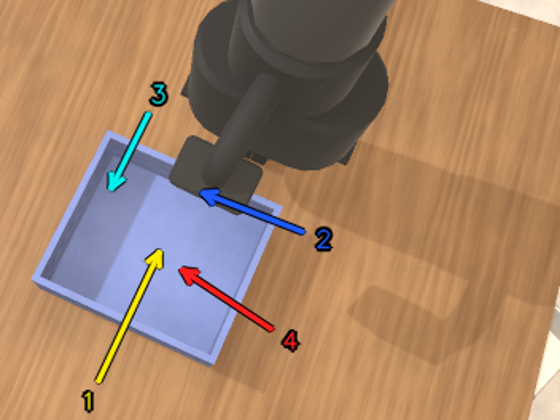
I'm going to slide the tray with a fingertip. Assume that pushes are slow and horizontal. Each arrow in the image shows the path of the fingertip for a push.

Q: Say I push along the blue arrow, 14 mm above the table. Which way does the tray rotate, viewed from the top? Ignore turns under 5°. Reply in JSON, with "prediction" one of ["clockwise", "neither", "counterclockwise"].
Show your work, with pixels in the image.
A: The push goes from (302, 231) to (203, 192).
In the image, it goes mostly left.
The center of mass is at (158, 250).
The push's line passes above the center of mass.
Pushing left, above the center of mass, turns it counterclockwise.
Answer: {"prediction": "counterclockwise"}
